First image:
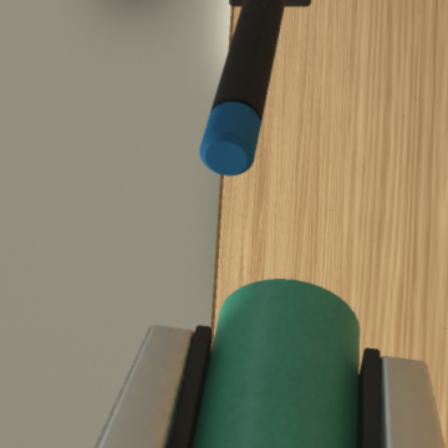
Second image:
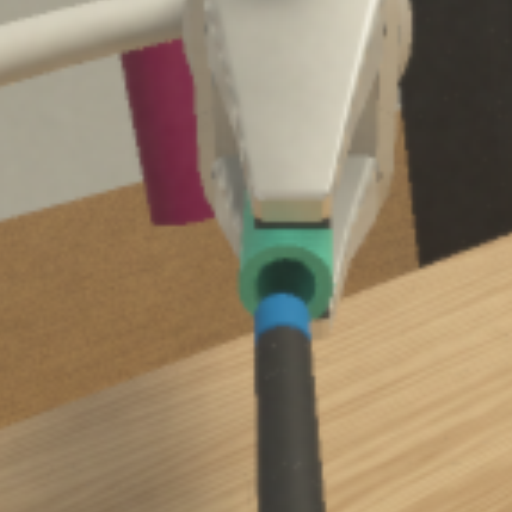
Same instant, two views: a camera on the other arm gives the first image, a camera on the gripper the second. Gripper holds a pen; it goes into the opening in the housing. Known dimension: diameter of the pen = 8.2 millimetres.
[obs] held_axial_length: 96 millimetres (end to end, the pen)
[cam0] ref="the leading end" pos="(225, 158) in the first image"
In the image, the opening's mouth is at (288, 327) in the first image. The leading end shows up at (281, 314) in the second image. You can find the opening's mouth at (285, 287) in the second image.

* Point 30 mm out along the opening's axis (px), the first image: (307, 157)
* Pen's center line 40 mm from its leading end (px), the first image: (258, 25)
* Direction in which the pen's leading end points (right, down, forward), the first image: [-0.12, 0.51, -0.85]
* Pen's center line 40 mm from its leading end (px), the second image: (290, 488)
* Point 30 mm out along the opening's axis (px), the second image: (283, 388)
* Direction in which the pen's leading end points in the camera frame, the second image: [-0.04, -0.61, 0.79]
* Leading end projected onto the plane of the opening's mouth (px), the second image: (284, 226)
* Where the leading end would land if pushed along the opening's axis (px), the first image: (189, 313)

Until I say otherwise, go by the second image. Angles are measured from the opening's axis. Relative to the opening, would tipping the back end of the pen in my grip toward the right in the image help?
No

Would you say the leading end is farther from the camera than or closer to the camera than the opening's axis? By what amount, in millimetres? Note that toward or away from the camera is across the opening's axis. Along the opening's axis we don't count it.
Closer, 12 mm

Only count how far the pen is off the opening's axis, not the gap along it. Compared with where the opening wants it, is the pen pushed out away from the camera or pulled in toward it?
Pulled in
